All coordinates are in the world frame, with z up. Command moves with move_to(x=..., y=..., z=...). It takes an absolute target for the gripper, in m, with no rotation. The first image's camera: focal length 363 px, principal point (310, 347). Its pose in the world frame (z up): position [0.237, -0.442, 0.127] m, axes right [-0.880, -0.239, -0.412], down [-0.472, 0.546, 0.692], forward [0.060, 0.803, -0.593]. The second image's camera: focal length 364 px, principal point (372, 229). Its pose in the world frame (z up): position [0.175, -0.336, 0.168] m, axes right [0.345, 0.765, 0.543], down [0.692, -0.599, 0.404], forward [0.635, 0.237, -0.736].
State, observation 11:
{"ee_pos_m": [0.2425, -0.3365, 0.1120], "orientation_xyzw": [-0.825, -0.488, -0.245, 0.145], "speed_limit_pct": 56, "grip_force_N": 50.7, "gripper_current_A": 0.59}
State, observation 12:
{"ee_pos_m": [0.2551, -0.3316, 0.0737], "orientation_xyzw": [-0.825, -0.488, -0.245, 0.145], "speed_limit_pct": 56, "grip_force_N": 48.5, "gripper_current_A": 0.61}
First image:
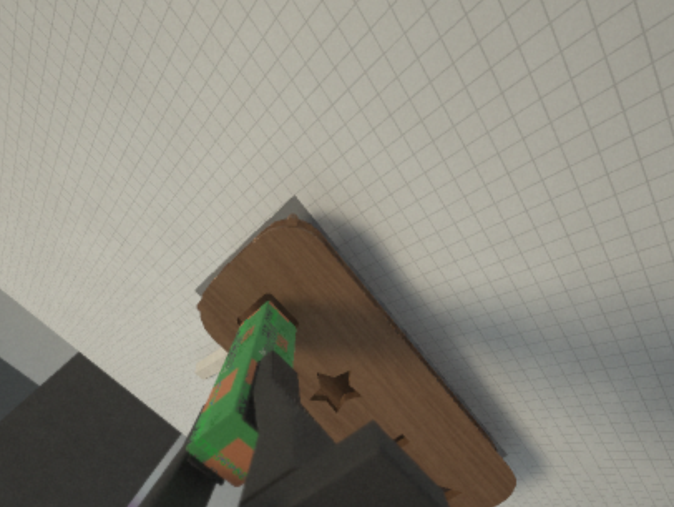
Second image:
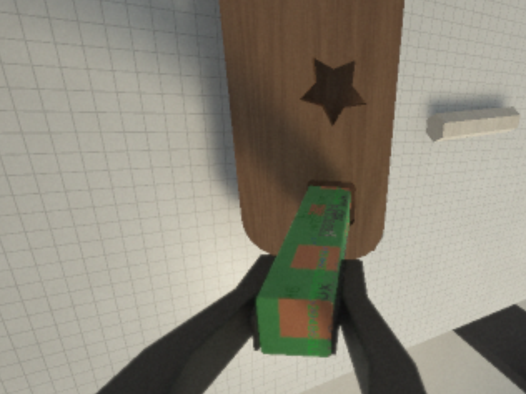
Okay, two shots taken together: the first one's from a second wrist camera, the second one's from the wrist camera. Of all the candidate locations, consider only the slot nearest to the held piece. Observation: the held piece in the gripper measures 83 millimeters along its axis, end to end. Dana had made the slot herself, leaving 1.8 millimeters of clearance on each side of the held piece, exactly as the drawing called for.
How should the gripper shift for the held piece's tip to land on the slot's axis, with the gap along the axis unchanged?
move_to(x=0.2559, y=-0.3317, z=0.0739)
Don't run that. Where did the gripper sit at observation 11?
[0.2425, -0.3365, 0.1120]
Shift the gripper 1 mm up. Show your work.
Now at [0.2551, -0.3316, 0.0737]
Move by [0.0000, 0.0000, 0.0010]
x: 0.2551 + 0.0000 = 0.2551
y: -0.3316 + 0.0000 = -0.3316
z: 0.0737 + 0.0010 = 0.0747
Final answer: move_to(x=0.2551, y=-0.3316, z=0.0747)
